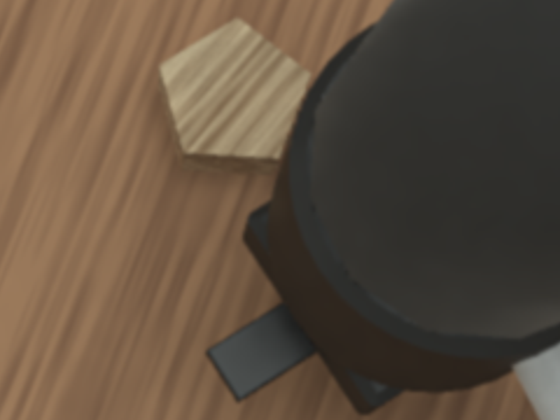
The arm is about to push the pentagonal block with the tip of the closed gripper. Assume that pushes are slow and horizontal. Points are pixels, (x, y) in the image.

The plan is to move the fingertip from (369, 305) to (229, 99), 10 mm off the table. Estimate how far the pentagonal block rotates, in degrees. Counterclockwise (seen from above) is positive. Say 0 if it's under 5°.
0
